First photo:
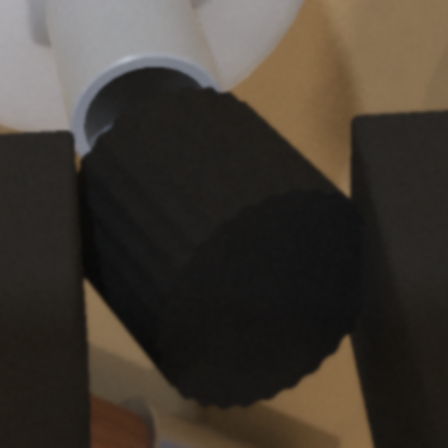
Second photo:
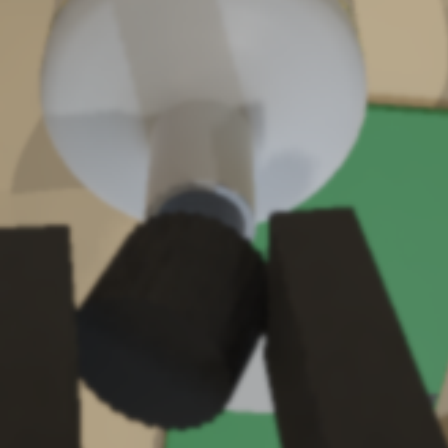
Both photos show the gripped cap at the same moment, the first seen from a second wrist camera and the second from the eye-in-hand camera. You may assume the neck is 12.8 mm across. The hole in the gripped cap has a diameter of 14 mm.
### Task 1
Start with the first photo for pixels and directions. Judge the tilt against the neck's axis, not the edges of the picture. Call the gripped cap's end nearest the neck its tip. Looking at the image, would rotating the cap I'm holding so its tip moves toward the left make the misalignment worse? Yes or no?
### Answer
Yes
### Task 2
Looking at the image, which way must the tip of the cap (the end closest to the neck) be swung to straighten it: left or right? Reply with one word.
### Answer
right
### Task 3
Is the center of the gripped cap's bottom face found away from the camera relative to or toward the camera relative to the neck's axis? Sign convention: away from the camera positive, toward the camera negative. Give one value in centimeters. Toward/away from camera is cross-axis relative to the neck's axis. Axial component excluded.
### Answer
-0.01
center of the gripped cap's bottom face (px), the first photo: (167, 190)
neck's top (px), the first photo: (148, 121)
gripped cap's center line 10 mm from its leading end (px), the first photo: (236, 264)
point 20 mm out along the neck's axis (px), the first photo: (195, 286)
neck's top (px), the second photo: (199, 227)
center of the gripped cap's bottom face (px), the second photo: (198, 278)
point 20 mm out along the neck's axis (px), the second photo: (195, 346)
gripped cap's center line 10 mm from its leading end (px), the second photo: (163, 338)
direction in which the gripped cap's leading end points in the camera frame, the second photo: [0.42, -0.45, 0.78]
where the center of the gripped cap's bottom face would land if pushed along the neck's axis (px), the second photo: (199, 227)
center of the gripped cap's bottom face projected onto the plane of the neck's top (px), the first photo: (148, 121)
